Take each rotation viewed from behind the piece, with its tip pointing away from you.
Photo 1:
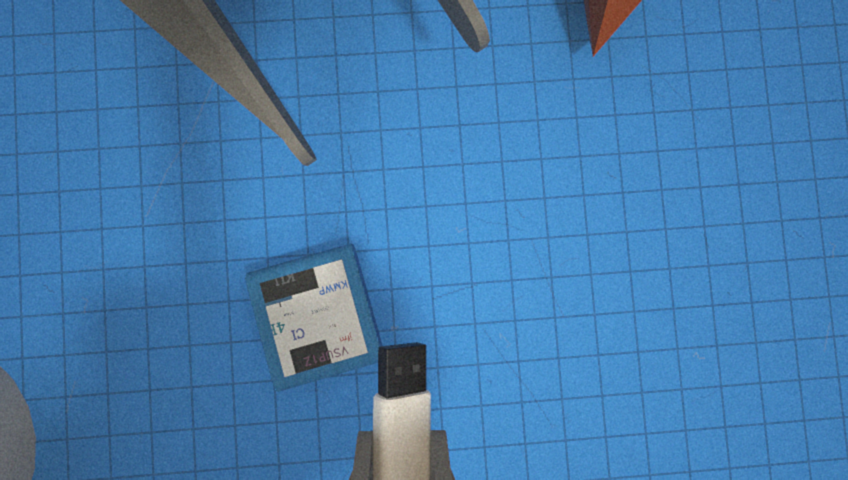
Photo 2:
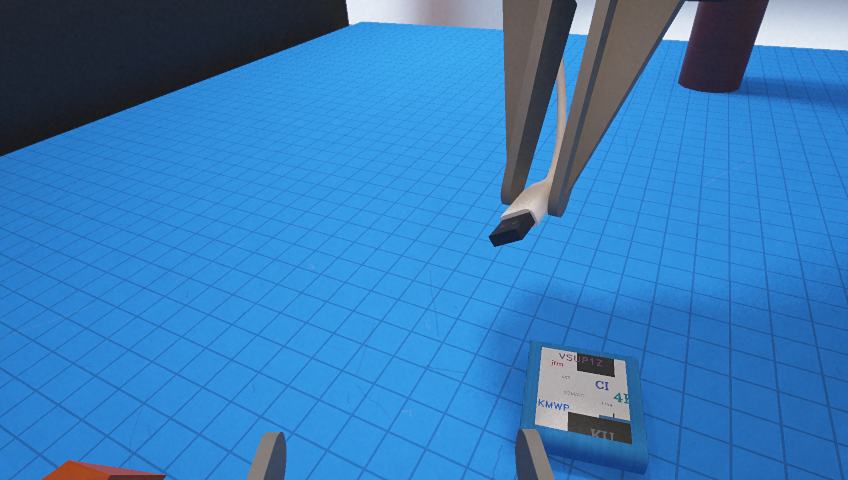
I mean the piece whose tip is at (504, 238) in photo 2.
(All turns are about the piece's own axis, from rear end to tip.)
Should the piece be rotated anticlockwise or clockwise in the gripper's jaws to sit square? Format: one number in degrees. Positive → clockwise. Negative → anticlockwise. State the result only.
-32
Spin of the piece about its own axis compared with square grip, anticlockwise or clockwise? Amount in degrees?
Clockwise, 32°
